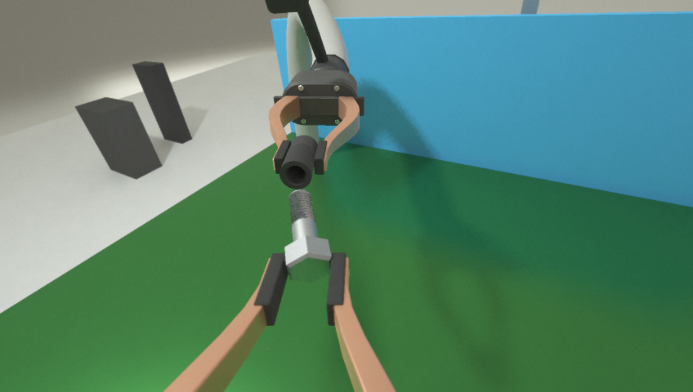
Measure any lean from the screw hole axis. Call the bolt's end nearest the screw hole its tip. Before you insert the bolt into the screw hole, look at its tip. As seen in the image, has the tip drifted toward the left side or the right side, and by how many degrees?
The left side, 16 degrees
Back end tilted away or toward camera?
away
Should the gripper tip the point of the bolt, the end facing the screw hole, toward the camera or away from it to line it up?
Away from it
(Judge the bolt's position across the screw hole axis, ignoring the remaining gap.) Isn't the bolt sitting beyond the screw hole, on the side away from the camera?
No
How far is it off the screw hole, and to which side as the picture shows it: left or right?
5.9 mm to the right
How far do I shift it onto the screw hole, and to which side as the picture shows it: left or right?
5.9 mm to the left
